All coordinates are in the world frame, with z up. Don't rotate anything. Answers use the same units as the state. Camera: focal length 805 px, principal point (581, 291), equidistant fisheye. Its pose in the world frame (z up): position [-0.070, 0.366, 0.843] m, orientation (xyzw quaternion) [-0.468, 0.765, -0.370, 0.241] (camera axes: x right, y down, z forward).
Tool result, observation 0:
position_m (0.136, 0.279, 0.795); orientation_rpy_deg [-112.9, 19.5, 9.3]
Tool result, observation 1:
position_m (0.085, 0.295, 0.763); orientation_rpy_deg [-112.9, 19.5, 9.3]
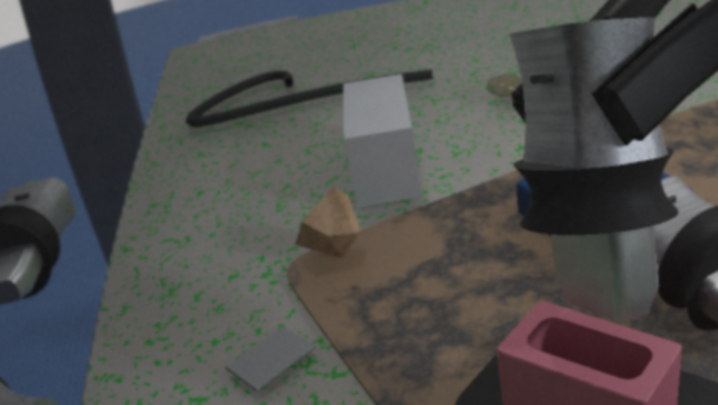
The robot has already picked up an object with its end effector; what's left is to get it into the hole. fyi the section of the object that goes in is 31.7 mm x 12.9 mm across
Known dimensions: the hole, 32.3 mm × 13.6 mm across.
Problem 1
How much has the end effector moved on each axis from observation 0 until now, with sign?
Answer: (-0.051, 0.016, -0.032)
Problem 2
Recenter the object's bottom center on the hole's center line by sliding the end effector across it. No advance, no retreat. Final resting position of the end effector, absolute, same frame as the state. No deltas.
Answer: (0.083, 0.301, 0.763)
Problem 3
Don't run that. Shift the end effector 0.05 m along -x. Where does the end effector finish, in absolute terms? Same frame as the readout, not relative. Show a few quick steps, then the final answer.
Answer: Now at (0.085, 0.295, 0.763)
Move by (-0.050, 0.000, 0.000)
x: 0.085 - 0.050 = 0.035
y: 0.295 + 0.000 = 0.295
z: 0.763 + 0.000 = 0.763
Answer: (0.035, 0.295, 0.763)
